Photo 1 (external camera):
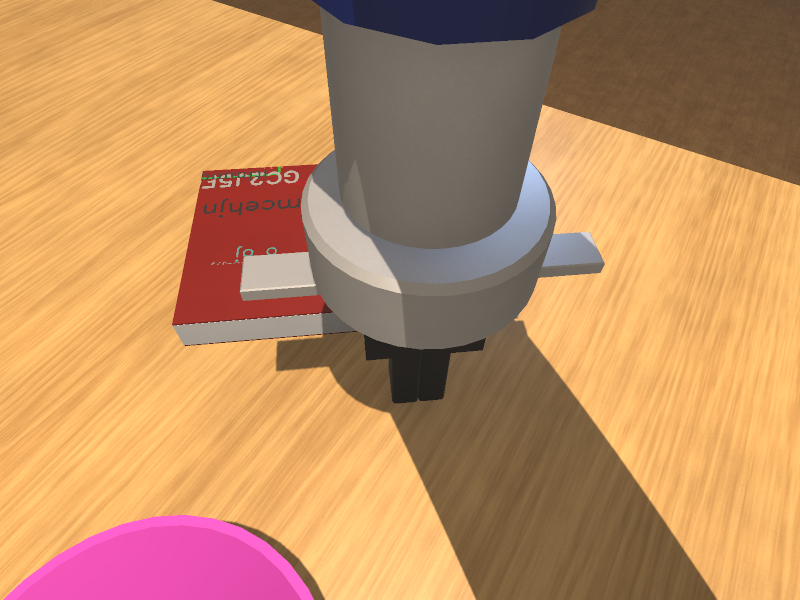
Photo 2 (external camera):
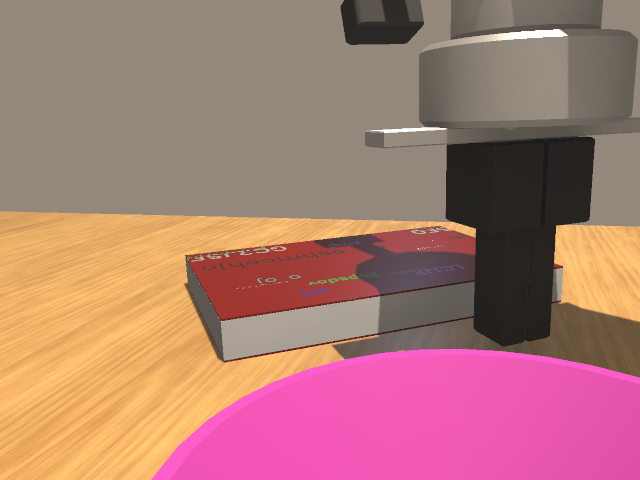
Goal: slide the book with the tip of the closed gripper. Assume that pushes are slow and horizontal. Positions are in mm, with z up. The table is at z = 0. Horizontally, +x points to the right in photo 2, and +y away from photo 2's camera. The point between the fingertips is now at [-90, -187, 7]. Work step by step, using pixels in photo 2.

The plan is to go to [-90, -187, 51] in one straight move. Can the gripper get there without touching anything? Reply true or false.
Path of the gripper's tip: [510, 334] to [514, 236]
Height above the table: 7 mm to 51 mm
Nothing is in the way.
Answer: true
